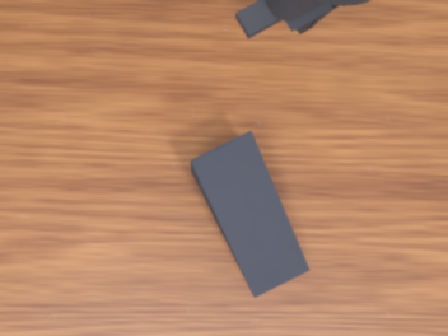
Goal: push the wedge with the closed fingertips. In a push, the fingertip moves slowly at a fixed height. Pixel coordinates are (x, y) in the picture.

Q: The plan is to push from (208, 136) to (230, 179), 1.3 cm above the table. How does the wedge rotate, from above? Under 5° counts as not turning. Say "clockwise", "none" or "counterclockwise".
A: none
